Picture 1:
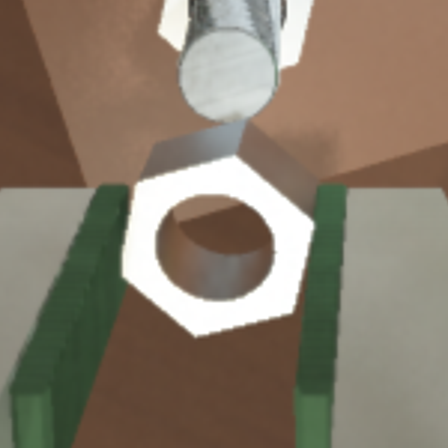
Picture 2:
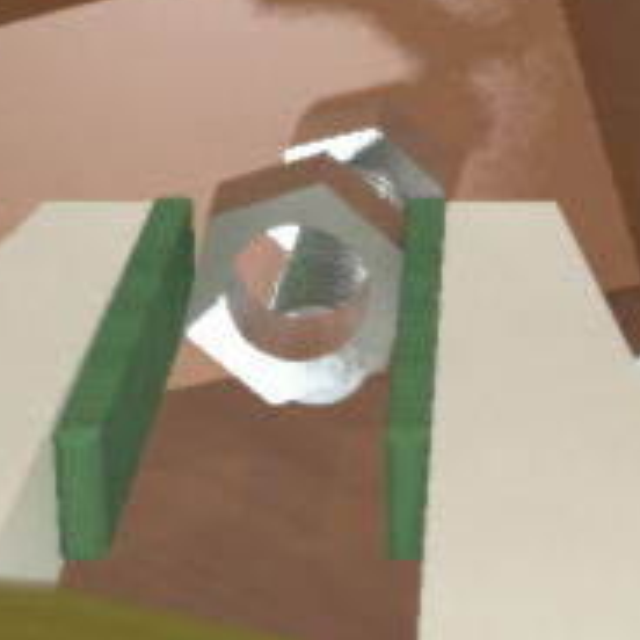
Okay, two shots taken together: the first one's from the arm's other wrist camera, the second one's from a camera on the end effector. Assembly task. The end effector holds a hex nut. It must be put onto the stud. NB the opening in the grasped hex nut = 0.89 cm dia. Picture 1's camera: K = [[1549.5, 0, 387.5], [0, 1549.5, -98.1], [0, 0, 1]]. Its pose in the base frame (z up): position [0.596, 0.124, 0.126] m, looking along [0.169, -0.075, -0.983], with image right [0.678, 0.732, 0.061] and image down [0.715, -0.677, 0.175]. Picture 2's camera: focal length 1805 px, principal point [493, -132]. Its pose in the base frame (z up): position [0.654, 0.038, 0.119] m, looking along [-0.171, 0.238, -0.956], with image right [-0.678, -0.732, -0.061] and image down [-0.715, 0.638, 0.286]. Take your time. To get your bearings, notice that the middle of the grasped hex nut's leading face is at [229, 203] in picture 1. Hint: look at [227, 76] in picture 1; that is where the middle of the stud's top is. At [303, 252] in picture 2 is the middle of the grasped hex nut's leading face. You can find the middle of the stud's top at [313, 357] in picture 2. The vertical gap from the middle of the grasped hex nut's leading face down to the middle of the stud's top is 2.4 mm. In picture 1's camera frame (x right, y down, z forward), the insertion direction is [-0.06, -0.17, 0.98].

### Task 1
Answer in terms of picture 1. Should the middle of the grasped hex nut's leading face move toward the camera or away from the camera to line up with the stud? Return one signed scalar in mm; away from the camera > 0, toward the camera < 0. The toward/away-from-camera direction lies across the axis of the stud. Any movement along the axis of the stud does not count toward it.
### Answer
-9.2
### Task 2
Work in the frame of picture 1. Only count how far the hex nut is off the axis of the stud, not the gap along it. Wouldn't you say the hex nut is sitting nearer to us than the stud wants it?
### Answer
No
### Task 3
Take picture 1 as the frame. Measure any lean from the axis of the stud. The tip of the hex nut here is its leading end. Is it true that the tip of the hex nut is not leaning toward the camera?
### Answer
No
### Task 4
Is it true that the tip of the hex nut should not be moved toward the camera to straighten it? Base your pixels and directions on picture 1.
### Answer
Yes
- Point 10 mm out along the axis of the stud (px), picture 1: [222, 117]
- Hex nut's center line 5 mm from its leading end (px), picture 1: [219, 235]
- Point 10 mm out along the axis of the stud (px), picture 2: [288, 444]
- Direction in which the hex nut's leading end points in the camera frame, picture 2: [-0.05, -0.17, 0.98]
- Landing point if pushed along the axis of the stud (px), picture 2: [309, 235]
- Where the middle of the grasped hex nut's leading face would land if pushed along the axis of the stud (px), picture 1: [230, 191]
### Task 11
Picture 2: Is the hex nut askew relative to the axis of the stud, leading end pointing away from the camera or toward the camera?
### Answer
Away
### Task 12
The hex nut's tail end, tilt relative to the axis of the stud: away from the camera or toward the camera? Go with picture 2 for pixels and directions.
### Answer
Toward
